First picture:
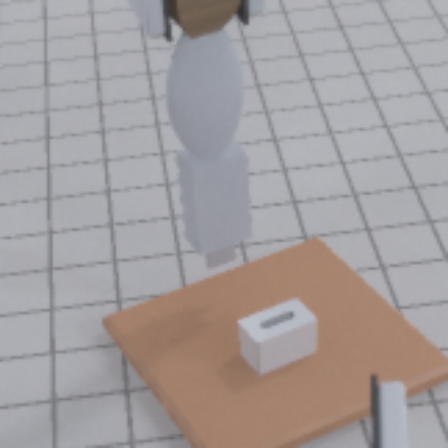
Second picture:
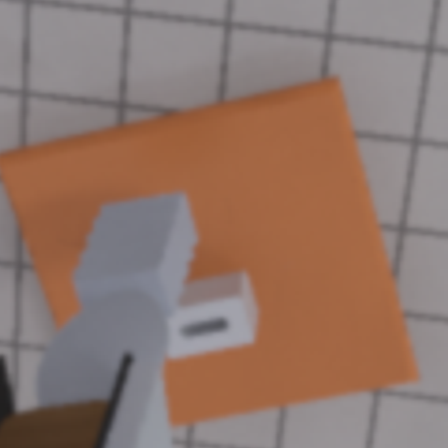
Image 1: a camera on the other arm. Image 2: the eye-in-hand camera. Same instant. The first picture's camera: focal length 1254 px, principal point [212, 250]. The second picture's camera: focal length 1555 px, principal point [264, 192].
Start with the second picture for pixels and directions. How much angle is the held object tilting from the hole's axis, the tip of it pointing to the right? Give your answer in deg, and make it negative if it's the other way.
0
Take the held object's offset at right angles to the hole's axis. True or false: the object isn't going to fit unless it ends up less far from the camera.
False
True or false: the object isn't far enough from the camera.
True
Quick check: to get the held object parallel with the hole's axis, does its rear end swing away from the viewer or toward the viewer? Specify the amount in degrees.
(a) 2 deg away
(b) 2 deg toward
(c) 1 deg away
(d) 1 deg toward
b
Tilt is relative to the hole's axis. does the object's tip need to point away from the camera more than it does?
yes
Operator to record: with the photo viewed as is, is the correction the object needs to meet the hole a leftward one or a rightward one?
Rightward
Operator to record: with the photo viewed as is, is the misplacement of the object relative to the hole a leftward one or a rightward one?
Leftward
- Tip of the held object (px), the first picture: [221, 263]
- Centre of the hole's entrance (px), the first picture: [277, 320]
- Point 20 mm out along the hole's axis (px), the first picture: [272, 227]
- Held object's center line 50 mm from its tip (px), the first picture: [199, 26]
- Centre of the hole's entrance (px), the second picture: [204, 327]
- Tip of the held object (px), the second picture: [157, 199]
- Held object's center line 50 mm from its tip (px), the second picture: [80, 424]
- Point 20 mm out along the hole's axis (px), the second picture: [185, 408]
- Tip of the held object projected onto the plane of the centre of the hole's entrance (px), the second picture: [157, 199]
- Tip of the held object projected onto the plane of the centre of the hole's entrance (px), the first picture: [221, 264]
